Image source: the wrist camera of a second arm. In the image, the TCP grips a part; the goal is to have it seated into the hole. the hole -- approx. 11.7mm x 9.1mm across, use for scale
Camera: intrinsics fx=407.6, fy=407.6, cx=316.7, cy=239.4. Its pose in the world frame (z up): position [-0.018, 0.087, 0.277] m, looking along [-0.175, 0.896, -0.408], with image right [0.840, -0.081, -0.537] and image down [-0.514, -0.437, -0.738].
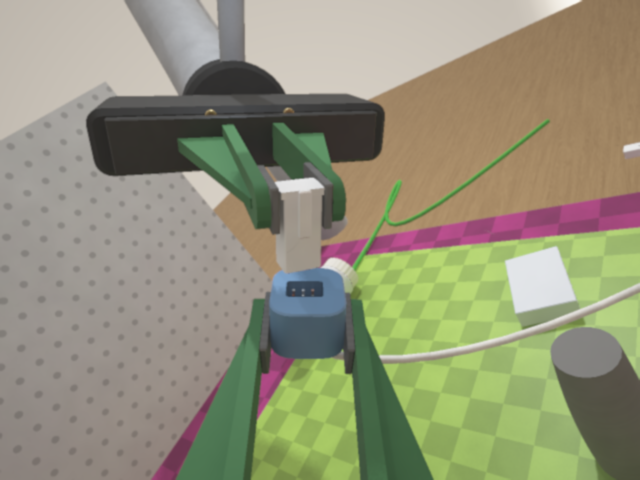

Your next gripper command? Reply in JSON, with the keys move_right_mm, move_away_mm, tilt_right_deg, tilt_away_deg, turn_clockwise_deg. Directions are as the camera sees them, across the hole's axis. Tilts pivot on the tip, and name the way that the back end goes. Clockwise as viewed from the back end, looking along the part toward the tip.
{"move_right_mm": 2.0, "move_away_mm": 3.3, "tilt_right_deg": 0, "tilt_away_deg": 0, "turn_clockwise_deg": 23}

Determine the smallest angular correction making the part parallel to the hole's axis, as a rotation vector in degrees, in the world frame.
[0, 0, 0]

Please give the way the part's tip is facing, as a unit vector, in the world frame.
[-0.56, 0.00, -0.83]

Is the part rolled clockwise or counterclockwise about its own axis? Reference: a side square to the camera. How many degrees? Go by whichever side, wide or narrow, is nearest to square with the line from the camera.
Counterclockwise, 21.0 deg

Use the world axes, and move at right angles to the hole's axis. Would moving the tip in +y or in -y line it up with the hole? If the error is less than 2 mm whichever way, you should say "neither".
+y

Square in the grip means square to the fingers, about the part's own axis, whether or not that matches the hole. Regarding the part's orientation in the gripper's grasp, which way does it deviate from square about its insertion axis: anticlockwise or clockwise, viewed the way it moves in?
Anticlockwise

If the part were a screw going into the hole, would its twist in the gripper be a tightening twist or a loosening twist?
It would be a loosening twist of 6.6 degrees.

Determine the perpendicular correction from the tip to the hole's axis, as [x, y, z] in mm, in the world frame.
[1.8, 3.2, -1.2]

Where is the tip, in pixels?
[298, 264]

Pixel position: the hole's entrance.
[304, 288]

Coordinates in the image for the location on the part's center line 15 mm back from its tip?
[298, 217]

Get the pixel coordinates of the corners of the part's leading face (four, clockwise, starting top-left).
[275, 261], [310, 254], [321, 267], [285, 274]

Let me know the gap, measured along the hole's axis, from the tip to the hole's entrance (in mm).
10.6 mm

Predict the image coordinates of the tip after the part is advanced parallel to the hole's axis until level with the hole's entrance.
[298, 294]
